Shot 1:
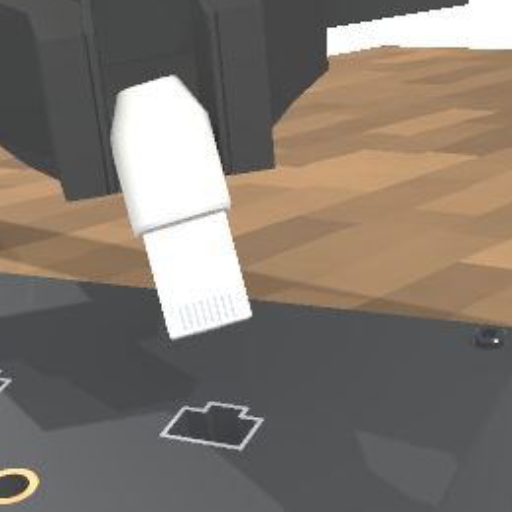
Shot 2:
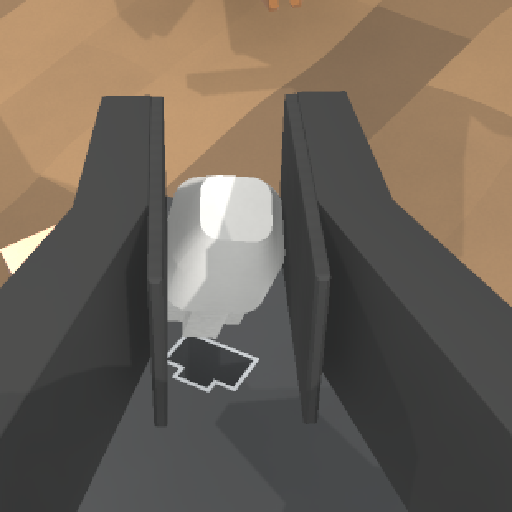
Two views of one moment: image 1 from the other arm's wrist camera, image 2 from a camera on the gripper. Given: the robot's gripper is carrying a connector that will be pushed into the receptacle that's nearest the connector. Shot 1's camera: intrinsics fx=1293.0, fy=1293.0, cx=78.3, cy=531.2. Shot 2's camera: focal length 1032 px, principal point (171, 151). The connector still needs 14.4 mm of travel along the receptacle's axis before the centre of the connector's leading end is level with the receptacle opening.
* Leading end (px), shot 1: (211, 328)
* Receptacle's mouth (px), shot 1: (211, 427)
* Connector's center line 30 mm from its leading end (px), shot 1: (155, 118)
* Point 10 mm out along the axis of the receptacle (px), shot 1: (204, 368)
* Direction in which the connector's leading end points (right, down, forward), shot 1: [0.27, 0.96, 0.09]
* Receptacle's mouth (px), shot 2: (210, 360)
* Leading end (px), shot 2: (199, 301)
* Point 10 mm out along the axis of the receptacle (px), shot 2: (210, 311)
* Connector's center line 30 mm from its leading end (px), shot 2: (230, 221)
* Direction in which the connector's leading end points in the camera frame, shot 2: [-0.10, 0.45, 0.89]
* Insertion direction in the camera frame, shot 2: [0.01, 0.85, 0.53]
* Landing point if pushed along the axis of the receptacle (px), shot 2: (199, 373)
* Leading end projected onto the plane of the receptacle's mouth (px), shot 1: (221, 414)

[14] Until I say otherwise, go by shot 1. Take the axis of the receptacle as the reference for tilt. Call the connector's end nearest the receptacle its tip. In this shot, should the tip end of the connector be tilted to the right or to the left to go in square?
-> It should be tilted to the left.

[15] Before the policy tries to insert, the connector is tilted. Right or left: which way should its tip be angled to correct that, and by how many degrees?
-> Left, 8 degrees

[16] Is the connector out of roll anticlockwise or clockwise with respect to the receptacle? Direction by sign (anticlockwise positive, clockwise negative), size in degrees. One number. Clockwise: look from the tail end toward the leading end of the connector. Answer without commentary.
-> 31

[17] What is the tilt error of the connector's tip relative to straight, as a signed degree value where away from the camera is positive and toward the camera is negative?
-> -31°

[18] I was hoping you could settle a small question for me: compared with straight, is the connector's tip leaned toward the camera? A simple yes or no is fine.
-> Yes

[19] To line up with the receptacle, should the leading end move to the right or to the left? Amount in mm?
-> Left, 1.7 mm

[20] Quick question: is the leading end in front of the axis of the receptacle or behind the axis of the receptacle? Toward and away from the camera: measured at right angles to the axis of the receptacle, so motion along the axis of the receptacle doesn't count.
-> Behind

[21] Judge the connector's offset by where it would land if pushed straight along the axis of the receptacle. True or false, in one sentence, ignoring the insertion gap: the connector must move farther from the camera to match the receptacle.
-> False, it must not move farther from the camera.
